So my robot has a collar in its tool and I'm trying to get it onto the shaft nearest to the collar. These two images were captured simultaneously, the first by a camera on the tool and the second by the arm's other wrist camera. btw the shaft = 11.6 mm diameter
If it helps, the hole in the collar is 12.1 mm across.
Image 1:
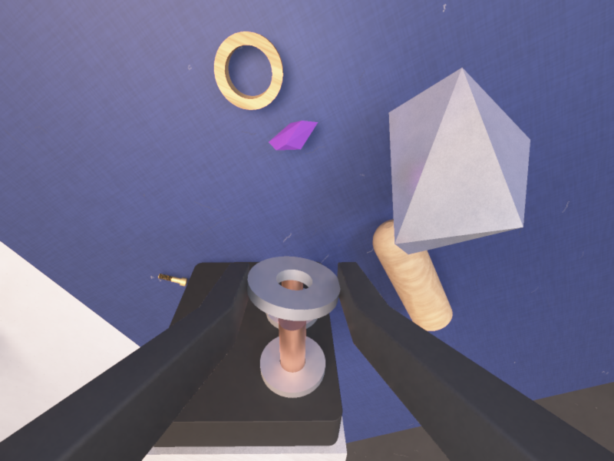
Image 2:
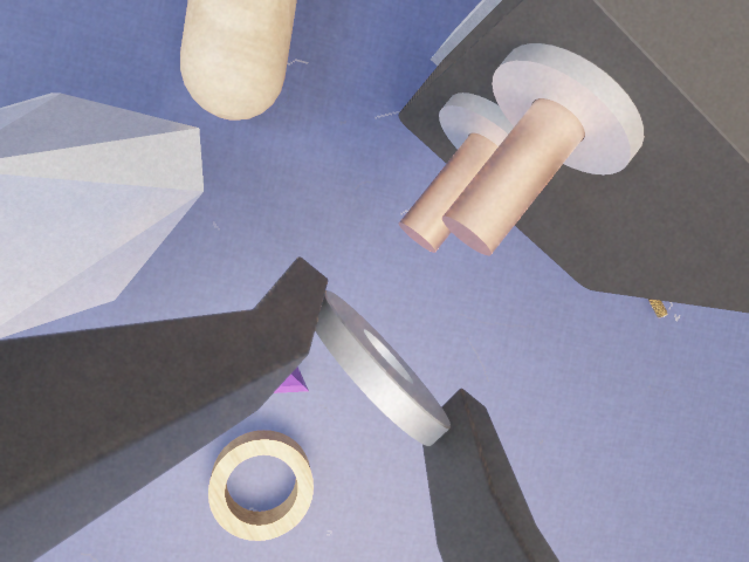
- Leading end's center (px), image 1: (292, 290)
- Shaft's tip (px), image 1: (292, 319)
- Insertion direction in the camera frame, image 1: [0.01, 0.83, 0.56]
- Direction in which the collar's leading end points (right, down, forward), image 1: [-0.11, 0.89, 0.43]
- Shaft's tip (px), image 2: (466, 236)
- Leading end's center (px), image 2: (388, 356)
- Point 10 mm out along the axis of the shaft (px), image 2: (433, 277)
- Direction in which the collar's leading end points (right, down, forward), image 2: [0.73, -0.68, -0.04]
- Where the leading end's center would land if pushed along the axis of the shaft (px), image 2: (485, 233)
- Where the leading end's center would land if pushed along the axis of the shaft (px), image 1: (293, 340)
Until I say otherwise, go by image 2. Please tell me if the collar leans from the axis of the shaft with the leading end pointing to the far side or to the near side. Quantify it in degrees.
Near side, 6°
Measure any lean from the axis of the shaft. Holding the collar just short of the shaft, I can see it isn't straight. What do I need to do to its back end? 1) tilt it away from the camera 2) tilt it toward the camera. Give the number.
2
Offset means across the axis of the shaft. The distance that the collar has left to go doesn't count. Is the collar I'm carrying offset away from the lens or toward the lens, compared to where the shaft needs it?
It's offset toward the lens.
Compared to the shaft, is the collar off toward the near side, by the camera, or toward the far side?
Toward the near side, 10 mm.
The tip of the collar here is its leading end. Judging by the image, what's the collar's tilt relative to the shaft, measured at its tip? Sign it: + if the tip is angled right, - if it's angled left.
9°
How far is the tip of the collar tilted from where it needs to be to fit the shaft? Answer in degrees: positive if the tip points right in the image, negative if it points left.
+9°
